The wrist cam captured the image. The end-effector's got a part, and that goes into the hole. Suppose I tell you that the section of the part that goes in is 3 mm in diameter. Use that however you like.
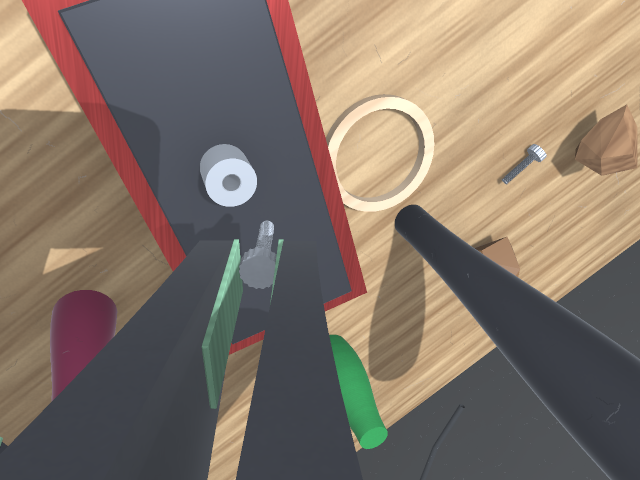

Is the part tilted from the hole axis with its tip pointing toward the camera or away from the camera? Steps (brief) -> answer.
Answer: Tip at (267, 226)
10 mm back along its center line: (262, 250)
If it were straight, that would be at (279, 249)
The difference has a component of 5.6 px toward the camera
At about 4.35 px/mm, that's 5.6 / 4.35 = 1.3 mm
Its tail end leans asin(1.3 / 10) = 7° that way, so its tip points away from the camera
Answer: away

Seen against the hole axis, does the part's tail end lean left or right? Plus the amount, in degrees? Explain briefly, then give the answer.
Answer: Tip at (267, 226)
10 mm back along its center line: (262, 250)
If it were straight, that would be at (279, 249)
The difference has a component of 15.1 px left
At about 5.21 px/mm, that's 15.1 / 5.21 = 2.9 mm
Its tail end leans asin(2.9 / 10) = 17° that way, so its tip points right
Answer: left, 17°
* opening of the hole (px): (231, 183)
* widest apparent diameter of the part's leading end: 14 px
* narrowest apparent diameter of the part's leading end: 13 px
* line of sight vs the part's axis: 27°
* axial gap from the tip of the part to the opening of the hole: 26.2 mm
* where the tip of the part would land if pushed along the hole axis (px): (242, 180)
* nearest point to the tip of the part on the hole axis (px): (254, 230)
